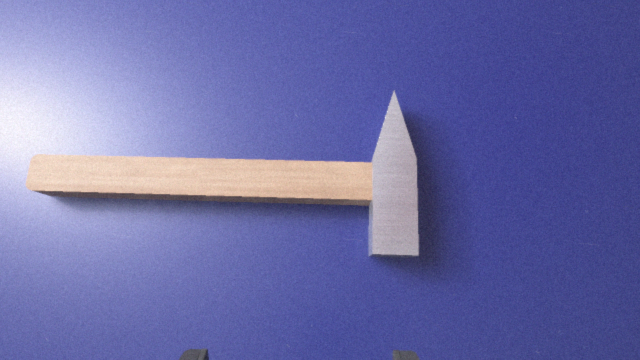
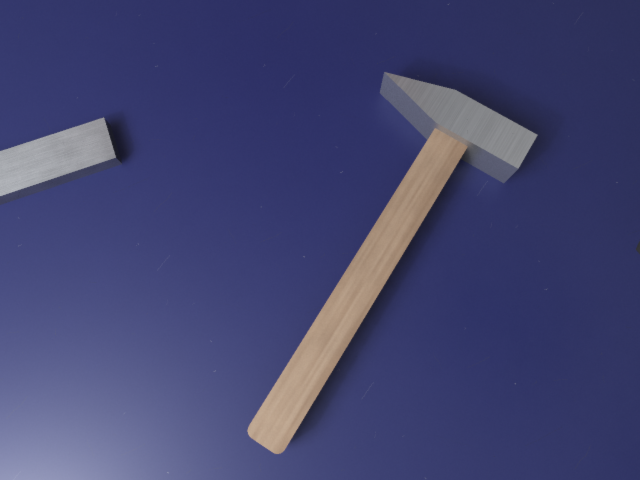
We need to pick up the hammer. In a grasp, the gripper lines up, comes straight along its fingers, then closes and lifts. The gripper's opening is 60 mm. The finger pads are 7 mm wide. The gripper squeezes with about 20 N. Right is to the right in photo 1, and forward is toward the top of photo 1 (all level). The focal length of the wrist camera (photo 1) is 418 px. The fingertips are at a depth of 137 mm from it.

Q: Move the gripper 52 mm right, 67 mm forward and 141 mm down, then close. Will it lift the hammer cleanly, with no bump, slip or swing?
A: Yes

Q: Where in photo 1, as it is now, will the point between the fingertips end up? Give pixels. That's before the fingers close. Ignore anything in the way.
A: [390, 216]

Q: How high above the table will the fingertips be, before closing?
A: 8 mm

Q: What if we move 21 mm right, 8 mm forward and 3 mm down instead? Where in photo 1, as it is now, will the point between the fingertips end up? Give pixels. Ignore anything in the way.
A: [364, 329]

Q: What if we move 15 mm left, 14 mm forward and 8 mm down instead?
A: [259, 308]

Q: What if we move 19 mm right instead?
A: [359, 356]

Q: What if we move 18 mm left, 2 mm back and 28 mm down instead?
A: [258, 348]

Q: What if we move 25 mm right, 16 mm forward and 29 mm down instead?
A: [367, 302]
